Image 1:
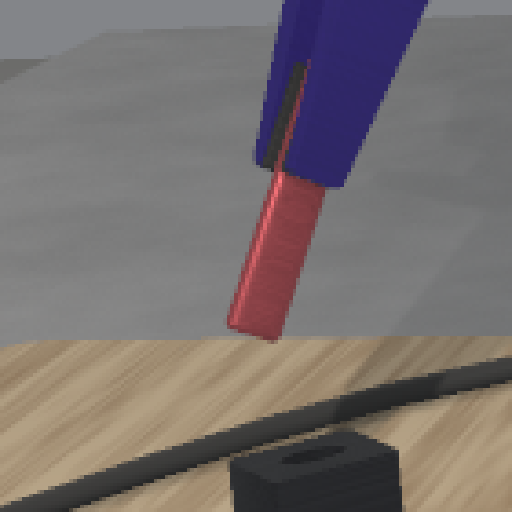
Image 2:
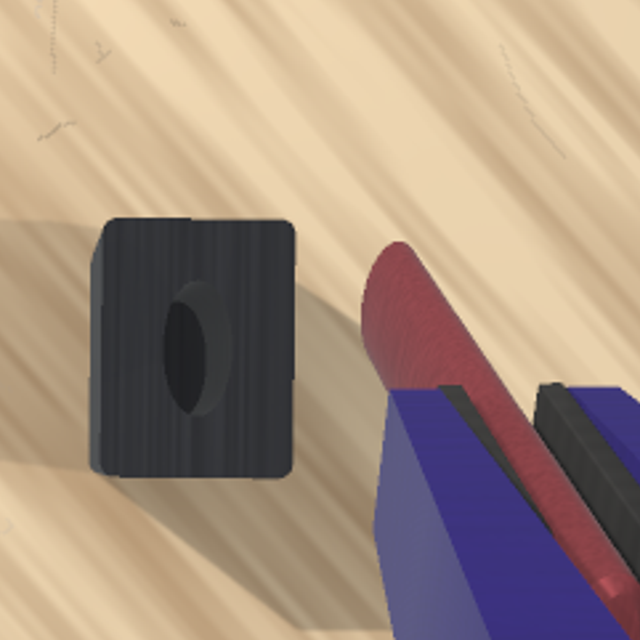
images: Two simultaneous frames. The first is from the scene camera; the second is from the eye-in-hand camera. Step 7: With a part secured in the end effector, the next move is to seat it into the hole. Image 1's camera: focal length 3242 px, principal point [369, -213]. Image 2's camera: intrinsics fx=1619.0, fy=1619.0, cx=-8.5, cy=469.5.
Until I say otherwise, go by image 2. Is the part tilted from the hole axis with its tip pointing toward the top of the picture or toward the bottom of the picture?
Up
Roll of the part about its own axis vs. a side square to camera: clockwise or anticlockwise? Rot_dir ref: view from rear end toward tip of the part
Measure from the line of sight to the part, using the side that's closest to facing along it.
Clockwise
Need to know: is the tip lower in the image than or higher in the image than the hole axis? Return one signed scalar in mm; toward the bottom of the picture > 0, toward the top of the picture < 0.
-2.9
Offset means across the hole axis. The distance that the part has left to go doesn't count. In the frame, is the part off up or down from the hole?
up
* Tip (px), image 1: [250, 335]
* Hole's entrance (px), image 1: [312, 455]
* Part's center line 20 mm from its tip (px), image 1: [282, 238]
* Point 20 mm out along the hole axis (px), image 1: [302, 354]
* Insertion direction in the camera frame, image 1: [0.10, 0.99, 0.09]
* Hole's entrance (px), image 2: [197, 348]
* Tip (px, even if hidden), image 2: [389, 302]
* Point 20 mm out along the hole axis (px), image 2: [221, 334]
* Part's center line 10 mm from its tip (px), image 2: [415, 345]
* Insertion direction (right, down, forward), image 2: [0.01, -0.01, 1.00]
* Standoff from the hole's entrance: 21.5 mm
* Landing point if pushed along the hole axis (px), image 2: [342, 321]
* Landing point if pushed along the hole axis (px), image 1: [262, 442]
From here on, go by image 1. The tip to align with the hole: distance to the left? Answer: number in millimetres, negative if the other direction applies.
-9.6
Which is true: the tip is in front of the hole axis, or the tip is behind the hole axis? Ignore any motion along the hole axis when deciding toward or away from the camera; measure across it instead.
Behind
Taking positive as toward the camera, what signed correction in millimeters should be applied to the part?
+12.4 mm
